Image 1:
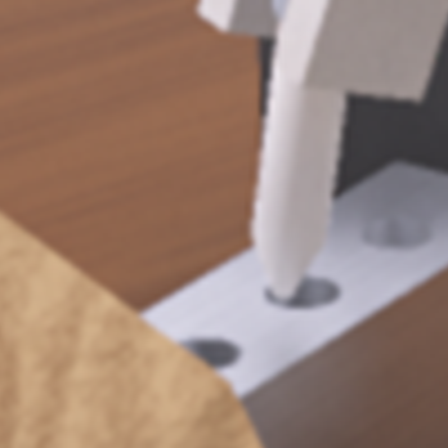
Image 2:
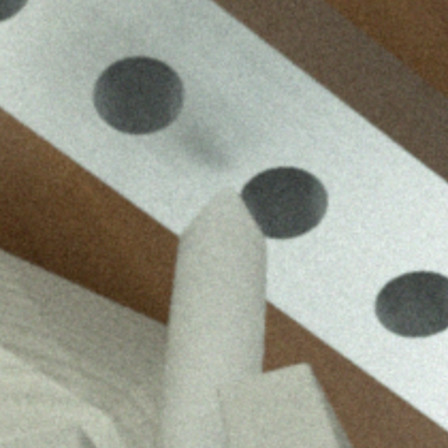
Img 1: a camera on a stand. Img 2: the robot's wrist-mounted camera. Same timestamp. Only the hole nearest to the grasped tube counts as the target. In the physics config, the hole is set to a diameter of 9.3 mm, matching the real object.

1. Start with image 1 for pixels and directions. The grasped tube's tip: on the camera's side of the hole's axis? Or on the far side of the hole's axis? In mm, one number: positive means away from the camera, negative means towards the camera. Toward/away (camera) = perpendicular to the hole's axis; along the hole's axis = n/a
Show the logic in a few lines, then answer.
Image 1: leading end at (281,292), hole at (302,292)
Image 2: leading end at (227,195), hole at (282,203)
Let g be the gap along the axis, d the offset away from image 1's camera, and s the offset to the right in image 1
s ≈ -2.5 mm
In image 1 it looks 0.1 mm out along the axis: 0.91 g + 0.42 d = 0.1
In image 2 it looks -5.2 mm across the axis (right is positive): 0.95 d - 0.3 s = -5.2
Solving: g = 3.0 mm, d = -6.3 mm
=> -6.3

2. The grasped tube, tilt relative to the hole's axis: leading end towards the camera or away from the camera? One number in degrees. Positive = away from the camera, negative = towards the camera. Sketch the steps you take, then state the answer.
If it were straight, the grasped tube would be seen about 65° from end-on
It's seen about 59° from end-on
Its back end leans 65 - 59 = 6° towards the camera, so its leading end points away from the camera
=> 6

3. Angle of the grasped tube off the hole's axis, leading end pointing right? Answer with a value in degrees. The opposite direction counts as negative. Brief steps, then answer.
Leading end at (281,292)
20 mm back along its center line: (301,144)
If it were straight, that would be at (275,134)
The difference has a component of 25.7 px right
At about 8.73 px/mm, that's 25.7 / 8.73 = 2.9 mm
Its back end leans asin(2.9 / 20) = 8° that way, so its leading end points left
=> -8

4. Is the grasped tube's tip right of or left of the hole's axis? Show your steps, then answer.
Leading end at (281,292), hole at (302,292)
Gap along the axis ≈ 2.9 mm
Pushed straight in, it lands at (282,315)
Its miss has a component of 21.2 px left
Scale that way ≈ 8.56 px/mm
Offset = 21.2 / 8.56 = 2.5 mm
=> Left
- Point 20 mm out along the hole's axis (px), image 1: (296,135)
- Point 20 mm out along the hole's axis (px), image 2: (309,327)
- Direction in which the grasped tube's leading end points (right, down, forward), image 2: [0.24, -0.59, 0.77]
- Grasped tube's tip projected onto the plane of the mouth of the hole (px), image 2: (225,179)
